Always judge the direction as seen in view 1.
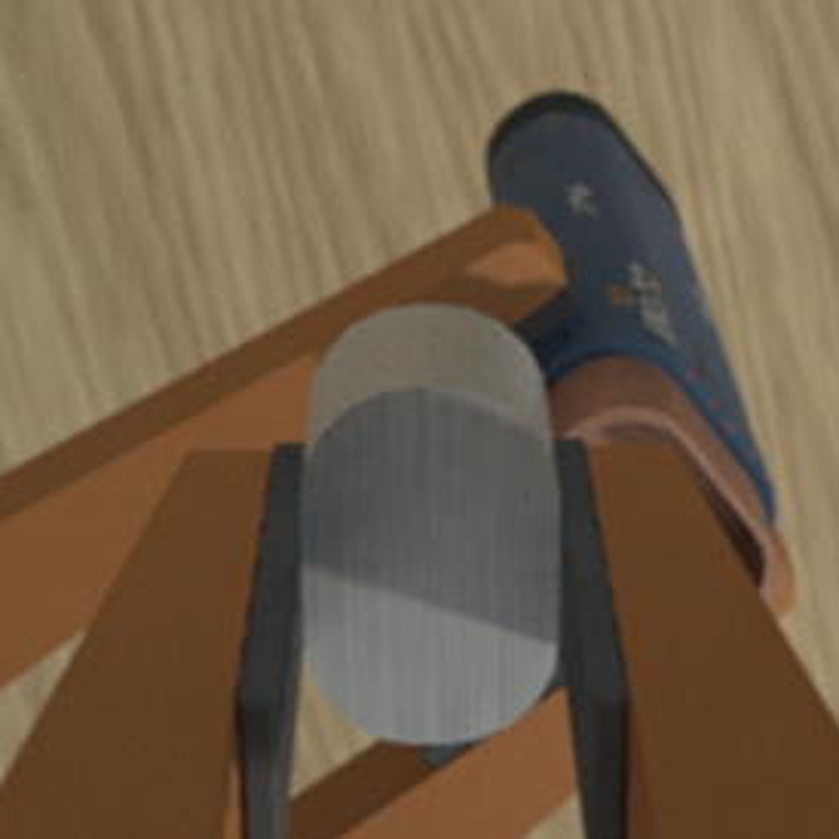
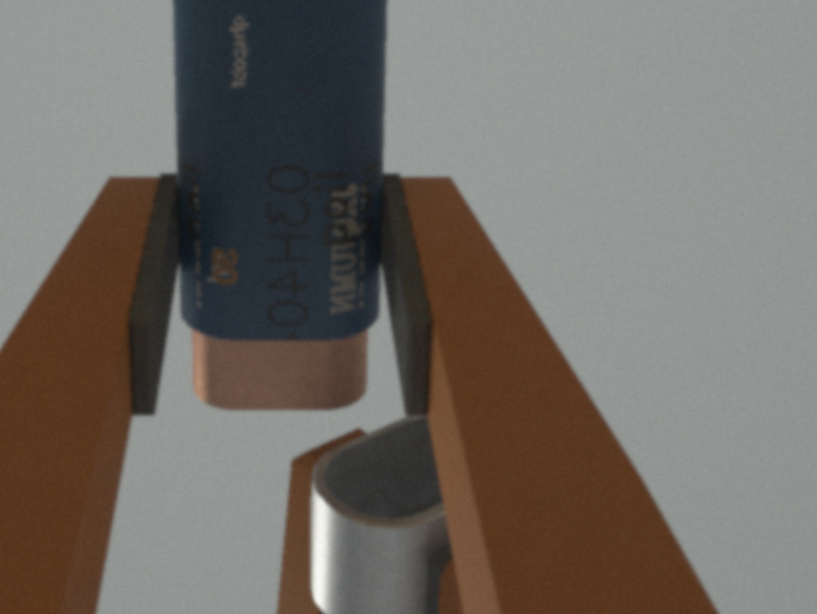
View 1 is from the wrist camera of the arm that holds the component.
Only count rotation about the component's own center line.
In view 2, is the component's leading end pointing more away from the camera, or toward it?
toward
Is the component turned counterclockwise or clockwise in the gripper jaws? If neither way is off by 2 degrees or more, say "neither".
neither
